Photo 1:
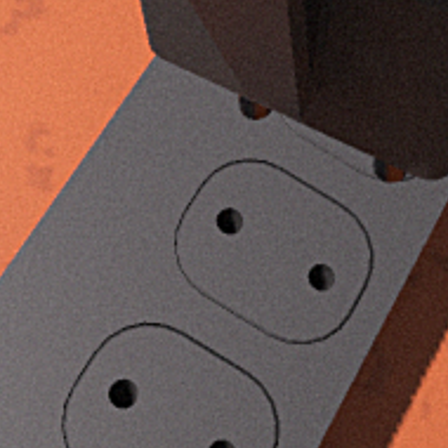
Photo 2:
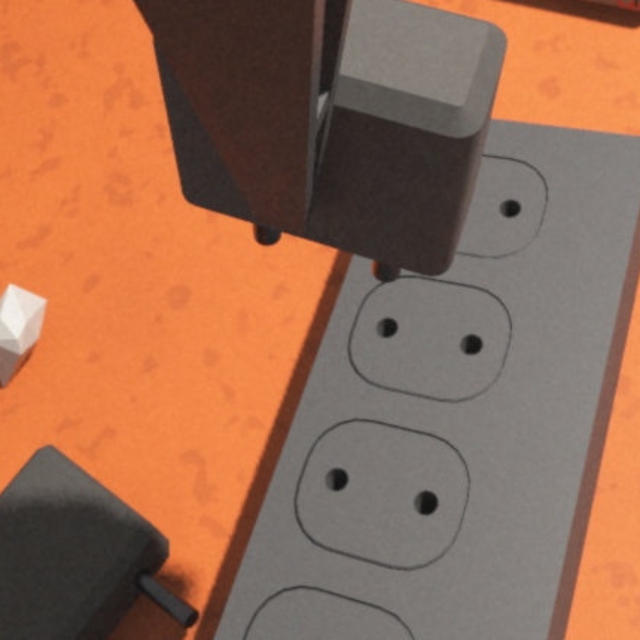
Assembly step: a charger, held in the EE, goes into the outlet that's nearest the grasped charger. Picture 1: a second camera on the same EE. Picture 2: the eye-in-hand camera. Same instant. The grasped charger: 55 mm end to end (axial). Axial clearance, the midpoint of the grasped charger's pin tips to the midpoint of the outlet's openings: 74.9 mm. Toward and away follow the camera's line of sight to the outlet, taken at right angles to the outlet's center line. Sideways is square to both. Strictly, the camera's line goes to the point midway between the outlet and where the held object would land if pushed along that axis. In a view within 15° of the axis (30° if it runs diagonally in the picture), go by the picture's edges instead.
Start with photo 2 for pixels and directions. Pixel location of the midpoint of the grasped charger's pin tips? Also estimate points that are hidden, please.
[326, 253]
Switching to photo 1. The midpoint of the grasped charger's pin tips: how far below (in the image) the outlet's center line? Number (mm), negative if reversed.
+7.7
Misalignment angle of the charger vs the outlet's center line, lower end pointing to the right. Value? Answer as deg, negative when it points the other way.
+13
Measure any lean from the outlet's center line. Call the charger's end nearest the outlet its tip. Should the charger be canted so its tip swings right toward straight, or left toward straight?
Left
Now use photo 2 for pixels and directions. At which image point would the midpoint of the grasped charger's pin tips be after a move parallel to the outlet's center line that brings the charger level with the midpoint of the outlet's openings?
[413, 444]
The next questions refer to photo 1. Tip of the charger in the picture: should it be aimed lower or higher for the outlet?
higher
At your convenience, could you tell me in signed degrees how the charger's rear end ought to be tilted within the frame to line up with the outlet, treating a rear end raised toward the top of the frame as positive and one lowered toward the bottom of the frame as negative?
-7°
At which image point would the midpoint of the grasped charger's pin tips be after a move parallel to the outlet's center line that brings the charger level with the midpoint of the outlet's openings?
[226, 289]
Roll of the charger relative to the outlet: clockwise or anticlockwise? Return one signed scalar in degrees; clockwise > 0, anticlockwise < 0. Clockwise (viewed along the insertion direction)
0
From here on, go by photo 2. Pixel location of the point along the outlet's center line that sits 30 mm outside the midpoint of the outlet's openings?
[347, 431]
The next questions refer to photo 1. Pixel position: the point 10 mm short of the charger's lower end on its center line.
[321, 98]
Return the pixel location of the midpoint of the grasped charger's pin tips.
[322, 137]
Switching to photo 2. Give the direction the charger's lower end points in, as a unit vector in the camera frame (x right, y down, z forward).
[0.00, 0.55, 0.84]
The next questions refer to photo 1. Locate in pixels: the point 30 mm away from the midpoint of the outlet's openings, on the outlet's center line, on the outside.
[312, 196]
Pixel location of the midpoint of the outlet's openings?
[275, 249]
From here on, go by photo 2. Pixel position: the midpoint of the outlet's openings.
[380, 491]
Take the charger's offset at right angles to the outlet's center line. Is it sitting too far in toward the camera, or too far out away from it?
Too far out away from it
